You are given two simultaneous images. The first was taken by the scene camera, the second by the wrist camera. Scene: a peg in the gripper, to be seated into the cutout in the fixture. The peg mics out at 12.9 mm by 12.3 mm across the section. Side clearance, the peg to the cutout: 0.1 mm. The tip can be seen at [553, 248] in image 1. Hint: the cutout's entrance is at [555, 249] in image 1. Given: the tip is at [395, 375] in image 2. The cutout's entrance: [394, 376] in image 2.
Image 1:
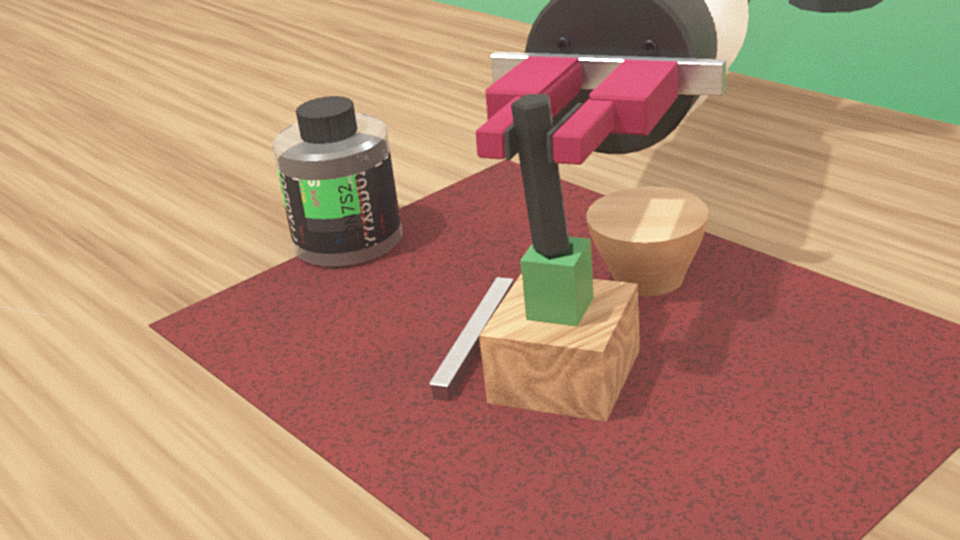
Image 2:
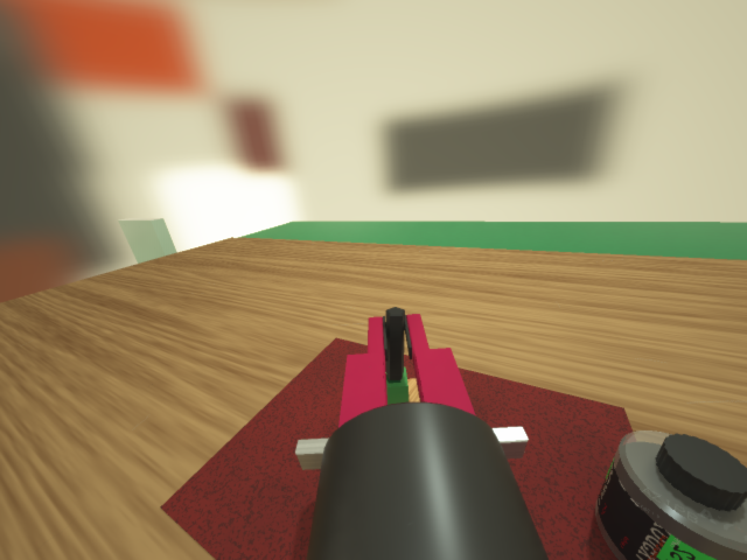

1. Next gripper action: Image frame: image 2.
Swing the peg's top 4° left, pivoting on its tip. Move the peg 0.7 mm left. Then slide it straight in.
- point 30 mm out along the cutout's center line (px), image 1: [549, 169]
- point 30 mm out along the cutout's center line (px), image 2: [391, 342]
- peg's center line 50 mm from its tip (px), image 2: [395, 316]
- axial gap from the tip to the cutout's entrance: 0.5 mm
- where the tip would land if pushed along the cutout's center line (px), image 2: [395, 376]
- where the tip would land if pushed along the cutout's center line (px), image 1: [553, 250]

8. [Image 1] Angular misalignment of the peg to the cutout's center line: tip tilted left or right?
right

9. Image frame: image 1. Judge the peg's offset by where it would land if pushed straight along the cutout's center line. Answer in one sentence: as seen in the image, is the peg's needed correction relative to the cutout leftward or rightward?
Its needed correction is rightward.

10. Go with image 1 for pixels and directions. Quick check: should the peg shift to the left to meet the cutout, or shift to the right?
It should shift to the right.
